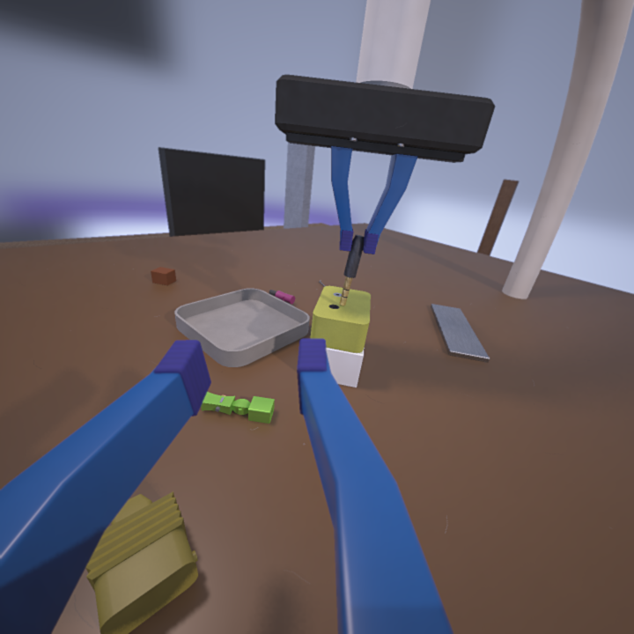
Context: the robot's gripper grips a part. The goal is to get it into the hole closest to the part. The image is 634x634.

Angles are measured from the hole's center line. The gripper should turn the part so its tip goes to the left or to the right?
So the tip goes to the right.
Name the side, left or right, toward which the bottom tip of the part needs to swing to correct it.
right
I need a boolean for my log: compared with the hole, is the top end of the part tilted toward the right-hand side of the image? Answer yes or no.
yes
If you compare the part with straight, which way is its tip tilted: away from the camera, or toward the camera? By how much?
Toward the camera, 4 degrees
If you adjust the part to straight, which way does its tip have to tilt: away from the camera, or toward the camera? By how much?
Away from the camera, 4 degrees
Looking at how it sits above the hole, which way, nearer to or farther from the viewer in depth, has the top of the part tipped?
Away from the viewer
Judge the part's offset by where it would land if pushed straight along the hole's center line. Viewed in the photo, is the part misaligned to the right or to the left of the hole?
Right
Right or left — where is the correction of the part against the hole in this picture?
Left
